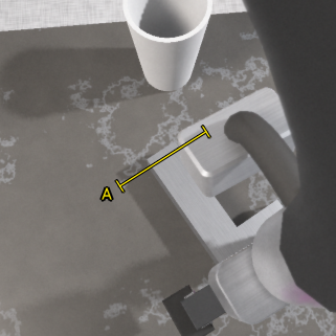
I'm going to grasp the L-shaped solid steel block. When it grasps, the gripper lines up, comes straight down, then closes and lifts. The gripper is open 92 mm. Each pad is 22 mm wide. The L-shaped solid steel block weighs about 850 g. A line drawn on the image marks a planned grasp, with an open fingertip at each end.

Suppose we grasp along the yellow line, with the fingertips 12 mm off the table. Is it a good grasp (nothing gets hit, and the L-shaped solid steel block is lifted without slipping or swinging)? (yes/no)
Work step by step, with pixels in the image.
Open fingertips: (119, 186) and (206, 131)
Way in: clear.
The fingers overlap it by 11 mm from their tips.
Width at the pads: 28 mm
Once gripped, the pads press on it head-on.
Weight: about 850 g
Center of mass: (216, 214), 67 mm horizontally from the middle of where it's gripped
That's more twist than the pads can resist.
Answer: no
